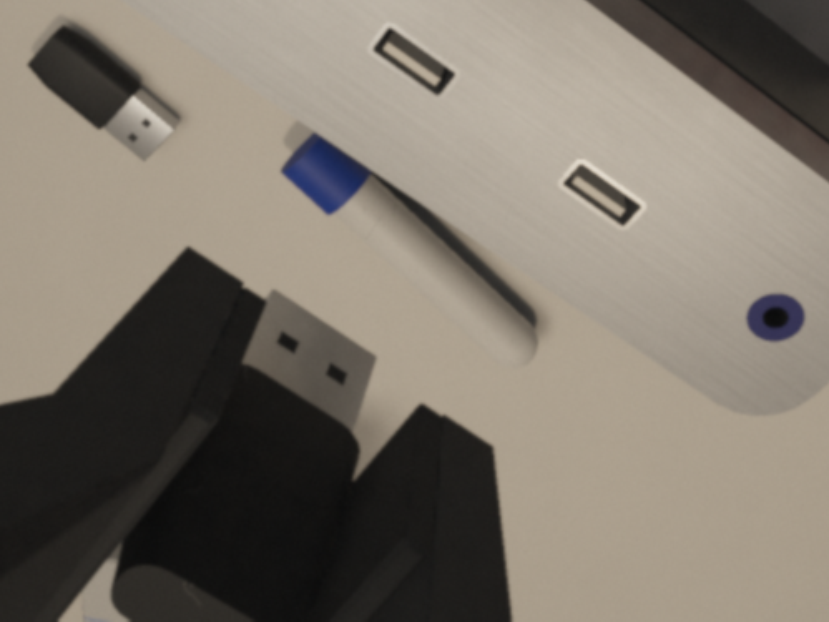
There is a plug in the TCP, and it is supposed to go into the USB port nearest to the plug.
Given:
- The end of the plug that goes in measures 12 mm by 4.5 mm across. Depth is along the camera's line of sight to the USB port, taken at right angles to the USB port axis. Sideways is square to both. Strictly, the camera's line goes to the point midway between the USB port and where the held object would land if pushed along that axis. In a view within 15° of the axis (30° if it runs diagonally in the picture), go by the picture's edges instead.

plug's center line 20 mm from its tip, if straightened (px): (253, 486)
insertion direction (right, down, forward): [0.07, -0.42, 0.90]
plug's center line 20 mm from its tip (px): (253, 486)
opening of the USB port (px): (414, 61)
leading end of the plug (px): (314, 336)
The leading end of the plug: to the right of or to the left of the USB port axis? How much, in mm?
1.5 mm right
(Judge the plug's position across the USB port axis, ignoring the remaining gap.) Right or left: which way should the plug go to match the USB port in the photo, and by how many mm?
Left, 1.5 mm
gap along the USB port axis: 69.1 mm
